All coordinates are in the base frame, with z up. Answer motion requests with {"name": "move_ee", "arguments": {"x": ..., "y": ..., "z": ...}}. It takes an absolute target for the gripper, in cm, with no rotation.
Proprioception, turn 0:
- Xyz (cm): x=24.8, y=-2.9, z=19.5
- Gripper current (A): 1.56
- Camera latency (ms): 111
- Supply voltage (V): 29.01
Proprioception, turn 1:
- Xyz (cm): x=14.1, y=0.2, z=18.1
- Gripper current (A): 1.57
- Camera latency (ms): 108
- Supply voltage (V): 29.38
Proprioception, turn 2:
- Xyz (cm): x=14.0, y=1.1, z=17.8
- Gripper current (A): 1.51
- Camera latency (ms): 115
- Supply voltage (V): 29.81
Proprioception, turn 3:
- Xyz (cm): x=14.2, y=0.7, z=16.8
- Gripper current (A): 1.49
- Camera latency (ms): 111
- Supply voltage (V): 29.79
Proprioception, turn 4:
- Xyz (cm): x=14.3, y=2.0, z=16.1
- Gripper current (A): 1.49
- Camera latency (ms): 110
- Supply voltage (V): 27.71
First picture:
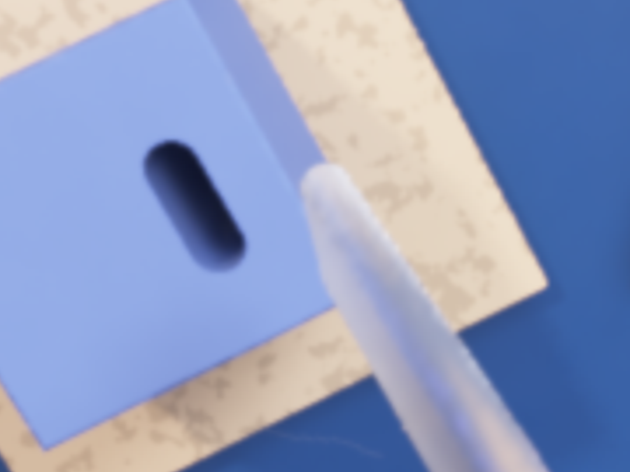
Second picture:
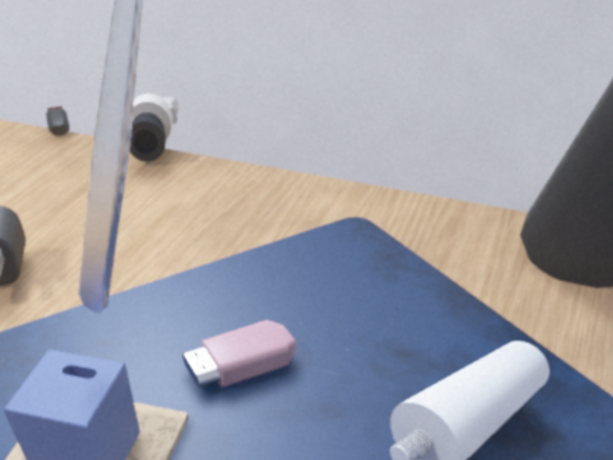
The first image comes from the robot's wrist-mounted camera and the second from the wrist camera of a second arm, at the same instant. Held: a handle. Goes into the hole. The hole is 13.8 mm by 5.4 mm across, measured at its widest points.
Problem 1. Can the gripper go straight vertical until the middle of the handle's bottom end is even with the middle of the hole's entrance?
{"name": "move_ee", "arguments": {"x": 14.3, "y": 2.0, "z": 14.1}}
